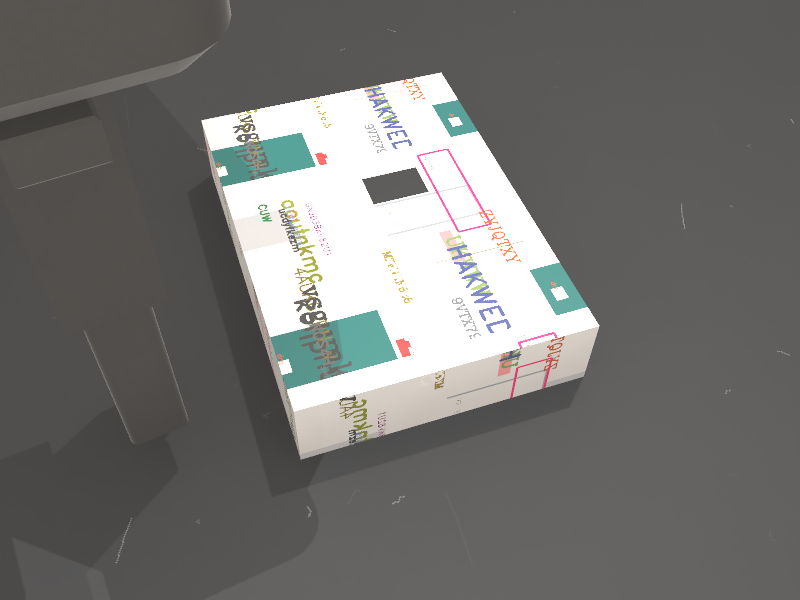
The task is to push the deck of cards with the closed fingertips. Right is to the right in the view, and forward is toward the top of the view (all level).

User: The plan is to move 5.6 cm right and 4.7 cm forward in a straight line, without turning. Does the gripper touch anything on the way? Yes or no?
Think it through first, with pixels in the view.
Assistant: Path of the gripper's tip: [148, 398] to [407, 243]
Height above the table: 1.0 cm to 1.0 cm
After 2.2 cm, a finger hits the deck of cards at [276, 363].
Answer: Yes
